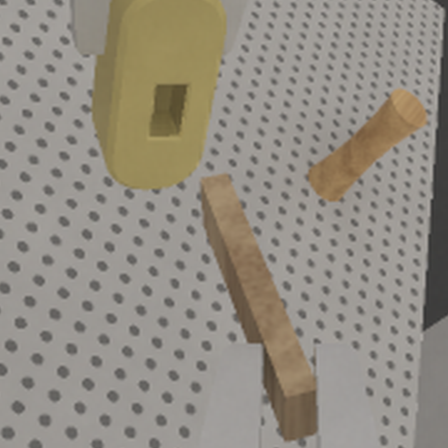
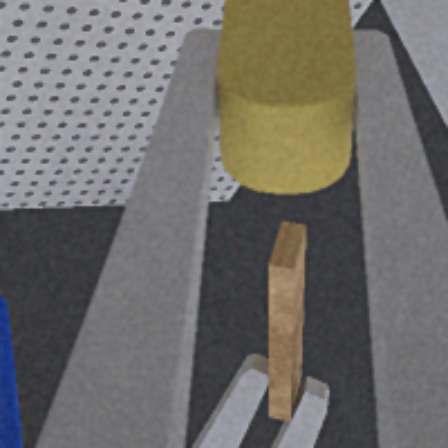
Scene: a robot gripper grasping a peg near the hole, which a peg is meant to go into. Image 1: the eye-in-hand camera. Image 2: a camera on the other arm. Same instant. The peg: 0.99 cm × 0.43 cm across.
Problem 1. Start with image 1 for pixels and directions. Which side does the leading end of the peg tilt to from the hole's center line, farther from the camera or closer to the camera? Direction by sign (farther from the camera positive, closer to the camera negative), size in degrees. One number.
0
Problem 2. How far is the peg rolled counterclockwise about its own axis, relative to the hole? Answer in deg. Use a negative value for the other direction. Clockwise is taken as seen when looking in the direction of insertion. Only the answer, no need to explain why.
12
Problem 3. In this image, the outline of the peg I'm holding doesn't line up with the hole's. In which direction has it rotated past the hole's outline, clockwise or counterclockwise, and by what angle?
Counterclockwise, 12°.
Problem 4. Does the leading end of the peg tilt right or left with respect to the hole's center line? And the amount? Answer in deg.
0°
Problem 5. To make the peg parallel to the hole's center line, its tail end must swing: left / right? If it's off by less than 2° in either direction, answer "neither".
neither
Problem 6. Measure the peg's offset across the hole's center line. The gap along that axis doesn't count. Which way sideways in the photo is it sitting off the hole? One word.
right
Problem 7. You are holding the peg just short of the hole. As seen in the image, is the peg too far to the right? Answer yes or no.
Yes
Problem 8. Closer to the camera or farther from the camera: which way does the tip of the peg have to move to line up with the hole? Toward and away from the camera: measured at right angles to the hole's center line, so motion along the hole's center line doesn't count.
farther
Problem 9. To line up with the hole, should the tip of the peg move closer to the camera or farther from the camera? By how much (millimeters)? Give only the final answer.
farther, 5 mm
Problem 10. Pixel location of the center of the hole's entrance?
(168, 112)
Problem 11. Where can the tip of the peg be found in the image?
(215, 199)
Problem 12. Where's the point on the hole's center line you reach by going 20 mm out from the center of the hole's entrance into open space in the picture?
(196, 184)
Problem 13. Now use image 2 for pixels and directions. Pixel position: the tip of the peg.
(287, 244)
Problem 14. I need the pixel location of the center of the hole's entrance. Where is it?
(292, 86)
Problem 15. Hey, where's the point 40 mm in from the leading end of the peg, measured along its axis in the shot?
(285, 389)
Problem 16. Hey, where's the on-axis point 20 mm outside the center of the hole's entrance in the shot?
(290, 179)
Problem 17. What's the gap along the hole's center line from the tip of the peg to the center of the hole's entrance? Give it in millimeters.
30 mm
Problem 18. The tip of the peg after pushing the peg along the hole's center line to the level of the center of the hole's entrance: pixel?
(289, 107)
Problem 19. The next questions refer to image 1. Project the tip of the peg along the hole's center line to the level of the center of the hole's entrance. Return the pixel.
(170, 88)
